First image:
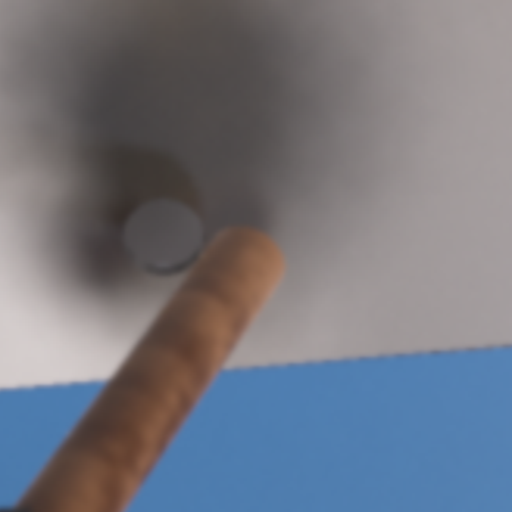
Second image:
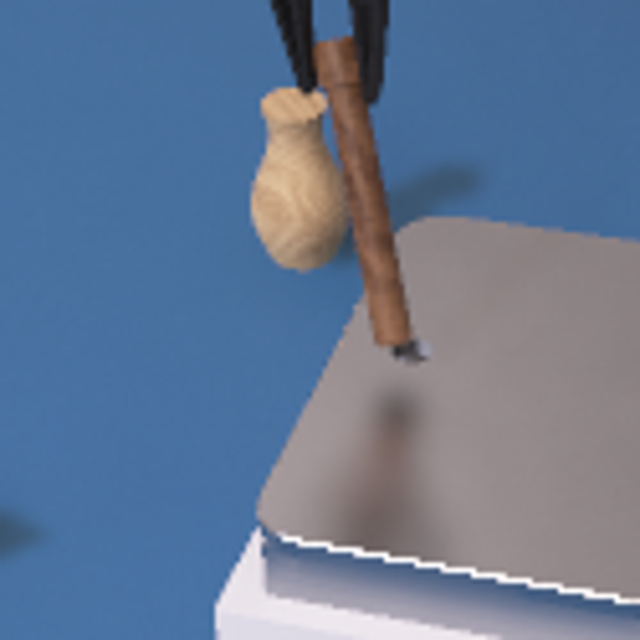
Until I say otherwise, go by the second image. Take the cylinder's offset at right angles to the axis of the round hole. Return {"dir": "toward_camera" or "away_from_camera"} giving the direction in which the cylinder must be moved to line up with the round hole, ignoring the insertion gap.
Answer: {"dir": "away_from_camera"}
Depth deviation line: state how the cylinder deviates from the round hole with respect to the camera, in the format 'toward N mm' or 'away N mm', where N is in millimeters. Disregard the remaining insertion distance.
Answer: toward 8.5 mm
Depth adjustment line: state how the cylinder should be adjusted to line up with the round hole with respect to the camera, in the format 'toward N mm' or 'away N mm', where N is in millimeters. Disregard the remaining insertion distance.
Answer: away 8.5 mm
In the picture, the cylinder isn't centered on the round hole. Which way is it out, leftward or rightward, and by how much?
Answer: Leftward, 3.5 mm
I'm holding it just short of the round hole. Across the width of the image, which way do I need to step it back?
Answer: To the right.
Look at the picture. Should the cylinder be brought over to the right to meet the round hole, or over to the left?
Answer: right
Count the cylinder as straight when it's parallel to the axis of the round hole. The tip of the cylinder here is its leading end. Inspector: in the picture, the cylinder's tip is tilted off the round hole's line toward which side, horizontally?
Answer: Right
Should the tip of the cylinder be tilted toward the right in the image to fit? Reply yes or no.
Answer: no
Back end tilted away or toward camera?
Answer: away
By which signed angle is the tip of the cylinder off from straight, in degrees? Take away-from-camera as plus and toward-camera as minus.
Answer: -30°
